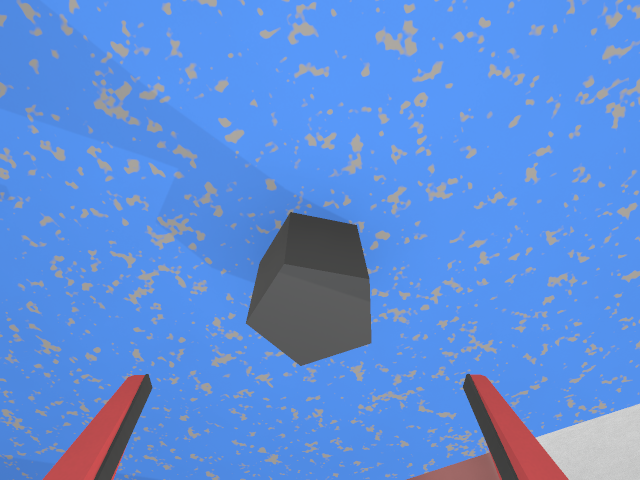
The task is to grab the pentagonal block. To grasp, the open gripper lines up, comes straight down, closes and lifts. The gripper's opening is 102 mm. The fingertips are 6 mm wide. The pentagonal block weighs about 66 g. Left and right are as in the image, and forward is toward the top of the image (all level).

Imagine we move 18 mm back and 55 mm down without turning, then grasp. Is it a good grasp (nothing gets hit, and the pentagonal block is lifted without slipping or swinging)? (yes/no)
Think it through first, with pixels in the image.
Open fingertips: (202, 313) and (416, 313)
Their height above the table: 15 mm
Way in: clear.
The fingers overlap it by 29 mm from their tips.
They meet a corner or a slope.
That's too steep for friction to hold.
Answer: no

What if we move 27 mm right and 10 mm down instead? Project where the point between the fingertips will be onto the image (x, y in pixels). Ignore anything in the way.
(386, 356)
